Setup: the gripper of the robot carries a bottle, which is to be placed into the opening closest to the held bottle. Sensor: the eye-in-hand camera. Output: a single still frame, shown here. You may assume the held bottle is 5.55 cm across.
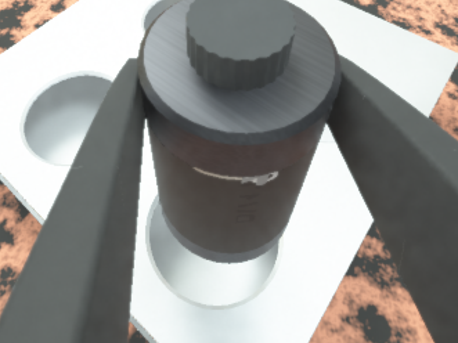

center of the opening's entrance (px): (213, 229)
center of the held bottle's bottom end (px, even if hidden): (224, 193)
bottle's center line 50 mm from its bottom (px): (230, 131)
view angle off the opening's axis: 19°
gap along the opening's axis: 43.9 mm
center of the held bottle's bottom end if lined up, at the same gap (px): (215, 191)
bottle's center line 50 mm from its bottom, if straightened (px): (230, 131)
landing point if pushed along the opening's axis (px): (221, 231)
